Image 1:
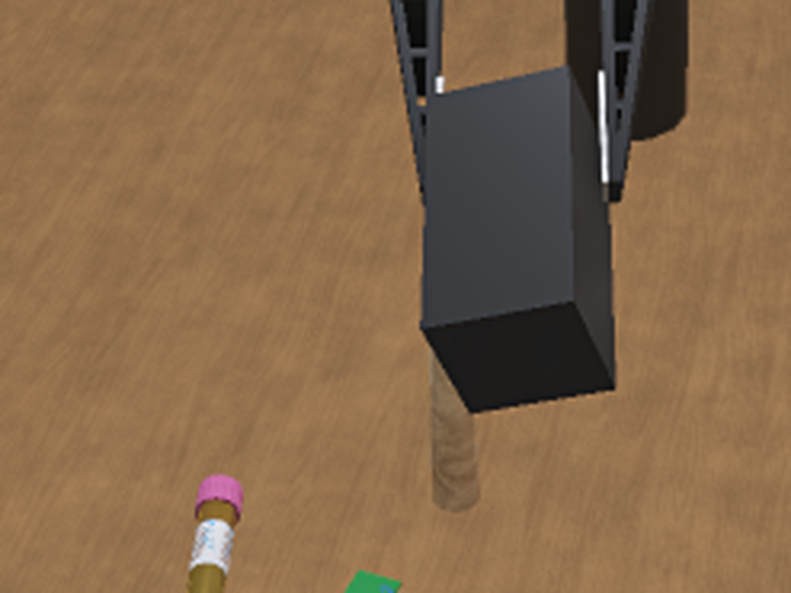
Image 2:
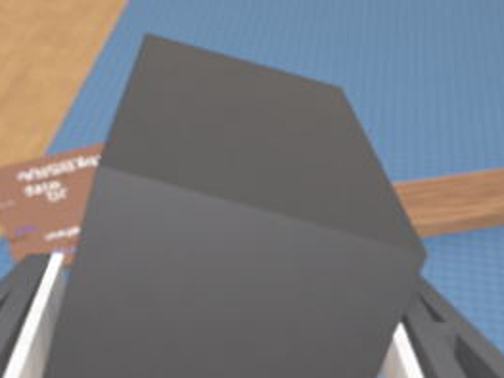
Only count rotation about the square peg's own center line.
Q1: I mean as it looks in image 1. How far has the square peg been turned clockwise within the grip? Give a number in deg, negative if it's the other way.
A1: -15.8

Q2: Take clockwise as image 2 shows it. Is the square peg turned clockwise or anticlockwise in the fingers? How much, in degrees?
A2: 15.8° clockwise
